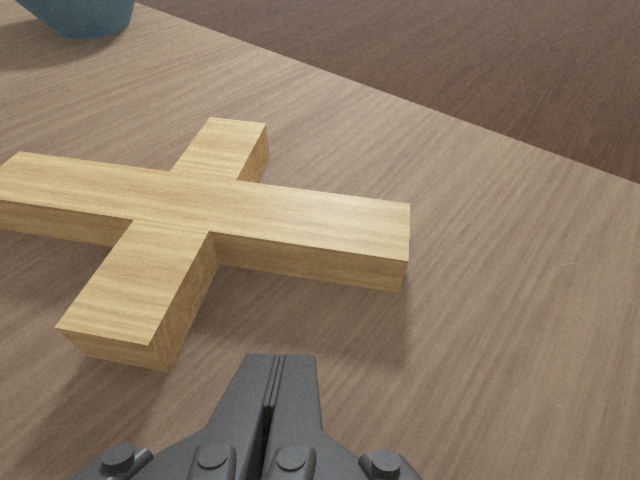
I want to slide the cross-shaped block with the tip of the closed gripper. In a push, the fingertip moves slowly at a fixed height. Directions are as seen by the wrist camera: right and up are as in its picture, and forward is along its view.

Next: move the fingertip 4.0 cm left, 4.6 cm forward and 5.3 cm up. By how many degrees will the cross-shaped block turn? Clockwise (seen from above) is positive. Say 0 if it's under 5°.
0

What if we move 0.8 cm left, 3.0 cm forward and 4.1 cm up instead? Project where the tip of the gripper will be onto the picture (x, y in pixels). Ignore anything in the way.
(268, 238)
